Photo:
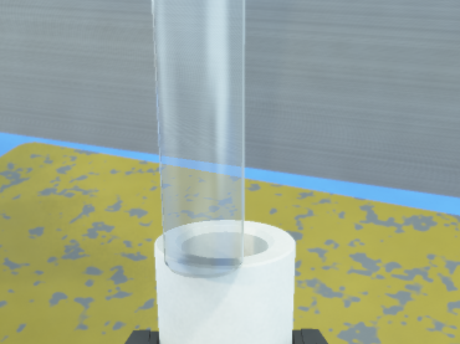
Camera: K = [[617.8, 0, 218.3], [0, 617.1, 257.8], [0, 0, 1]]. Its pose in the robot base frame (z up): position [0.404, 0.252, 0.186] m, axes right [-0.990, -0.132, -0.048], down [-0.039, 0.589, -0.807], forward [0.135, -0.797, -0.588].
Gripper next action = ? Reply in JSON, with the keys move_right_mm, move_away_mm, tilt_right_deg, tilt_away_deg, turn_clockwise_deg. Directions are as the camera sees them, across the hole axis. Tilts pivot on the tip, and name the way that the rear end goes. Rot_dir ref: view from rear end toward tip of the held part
{"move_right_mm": 3.8, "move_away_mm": 13.1, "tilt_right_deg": 0, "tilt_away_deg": 0, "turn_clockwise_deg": 0}

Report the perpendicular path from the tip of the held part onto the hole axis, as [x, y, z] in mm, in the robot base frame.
[-1.8, -13.0, -3.5]

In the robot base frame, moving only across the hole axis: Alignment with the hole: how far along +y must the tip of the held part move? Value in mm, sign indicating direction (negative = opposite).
-13

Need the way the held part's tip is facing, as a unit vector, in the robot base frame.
[0.00, 0.26, -0.97]

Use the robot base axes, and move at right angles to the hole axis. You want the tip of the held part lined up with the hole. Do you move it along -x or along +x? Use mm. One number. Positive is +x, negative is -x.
-2

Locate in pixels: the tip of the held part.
(204, 264)

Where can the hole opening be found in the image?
(224, 240)

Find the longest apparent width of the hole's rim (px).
88

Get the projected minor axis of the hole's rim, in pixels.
29

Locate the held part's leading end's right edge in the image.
(239, 263)

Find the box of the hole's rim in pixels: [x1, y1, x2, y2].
[181, 226, 268, 256]

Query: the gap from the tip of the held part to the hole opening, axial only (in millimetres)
0

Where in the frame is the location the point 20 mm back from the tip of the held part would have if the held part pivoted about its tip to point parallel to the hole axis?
(201, 149)

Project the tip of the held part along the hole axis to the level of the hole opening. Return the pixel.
(204, 266)
